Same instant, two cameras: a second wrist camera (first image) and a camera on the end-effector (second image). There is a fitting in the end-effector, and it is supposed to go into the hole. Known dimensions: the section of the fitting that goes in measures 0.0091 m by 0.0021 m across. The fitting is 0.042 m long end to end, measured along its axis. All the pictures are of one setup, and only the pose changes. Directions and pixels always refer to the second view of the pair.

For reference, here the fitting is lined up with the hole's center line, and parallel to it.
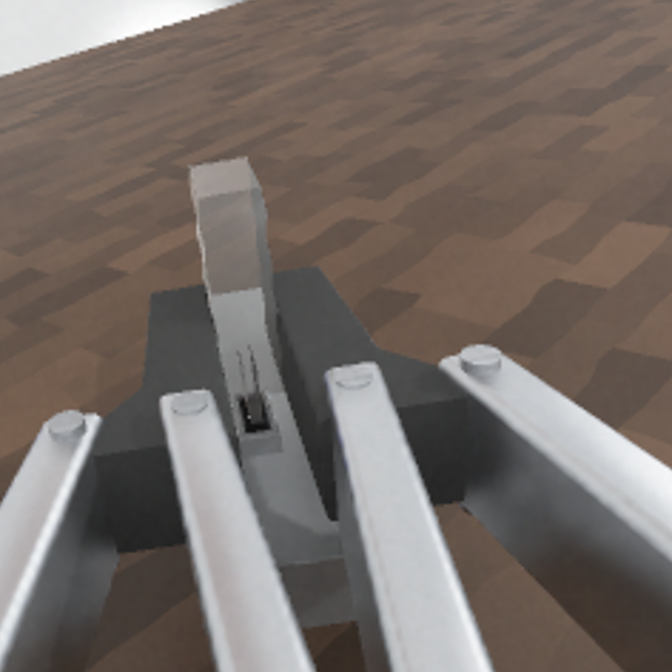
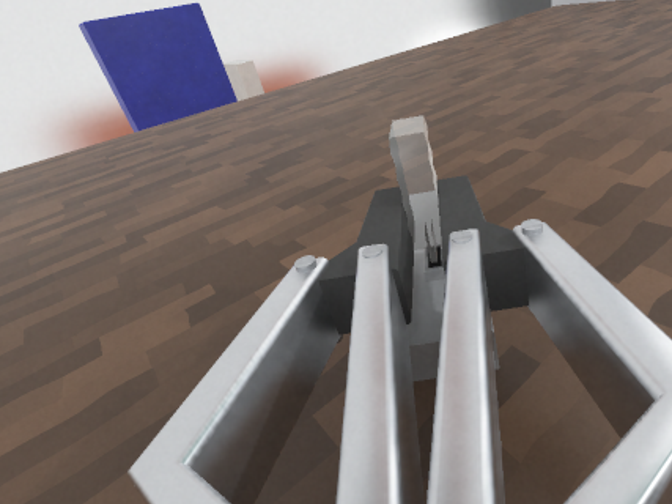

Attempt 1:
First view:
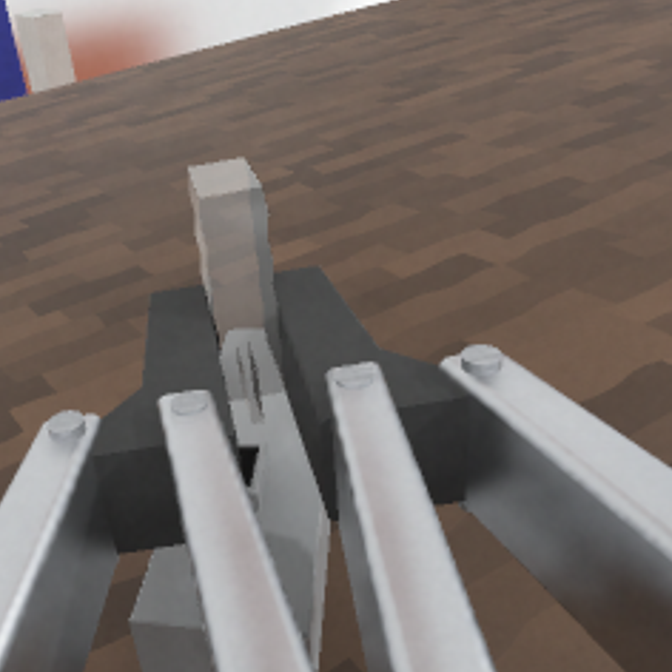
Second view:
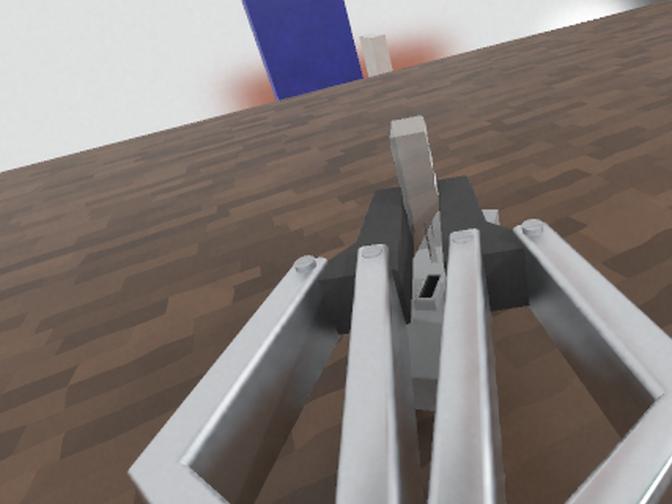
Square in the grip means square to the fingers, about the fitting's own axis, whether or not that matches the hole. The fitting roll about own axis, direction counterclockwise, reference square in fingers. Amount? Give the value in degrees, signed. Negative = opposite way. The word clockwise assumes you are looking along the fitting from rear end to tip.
1.9
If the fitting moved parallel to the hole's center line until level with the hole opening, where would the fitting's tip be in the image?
(439, 280)

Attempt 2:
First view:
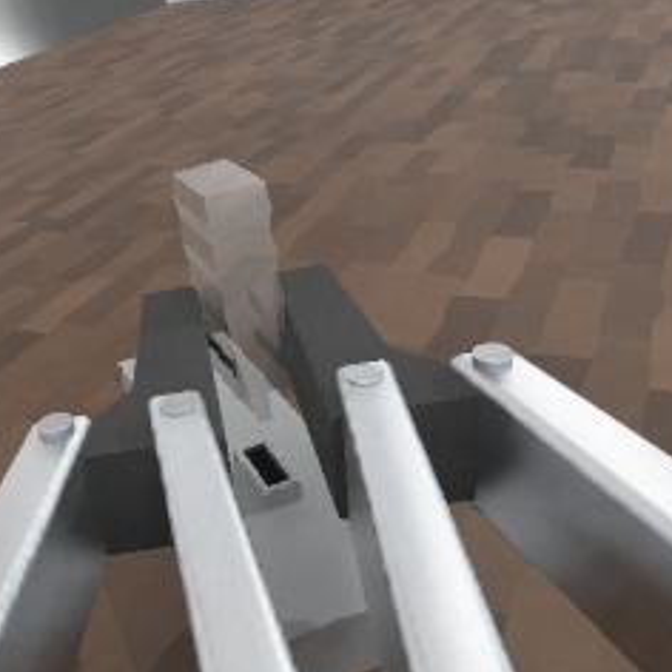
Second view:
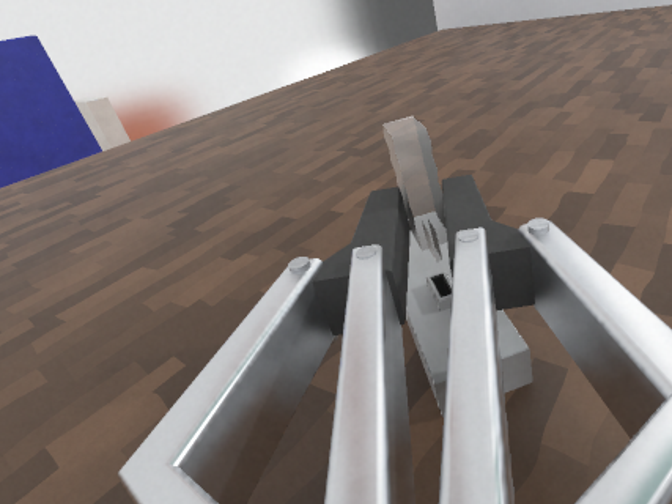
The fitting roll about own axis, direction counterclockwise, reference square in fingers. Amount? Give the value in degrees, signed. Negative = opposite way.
15.0
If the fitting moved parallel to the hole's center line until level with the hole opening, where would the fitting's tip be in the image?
(440, 279)
